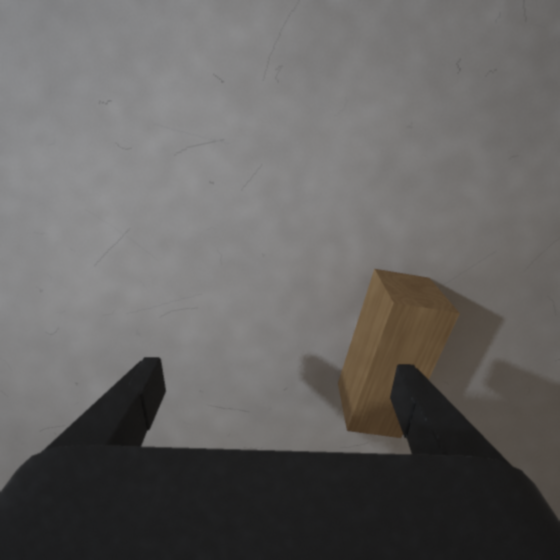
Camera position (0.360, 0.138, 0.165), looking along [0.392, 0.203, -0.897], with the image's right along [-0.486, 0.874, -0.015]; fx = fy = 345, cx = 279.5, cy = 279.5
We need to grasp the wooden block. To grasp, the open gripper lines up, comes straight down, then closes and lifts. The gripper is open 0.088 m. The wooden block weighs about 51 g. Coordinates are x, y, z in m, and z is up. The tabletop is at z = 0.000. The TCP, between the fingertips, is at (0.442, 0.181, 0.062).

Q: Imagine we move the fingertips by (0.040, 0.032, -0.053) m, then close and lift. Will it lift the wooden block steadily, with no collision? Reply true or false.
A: false
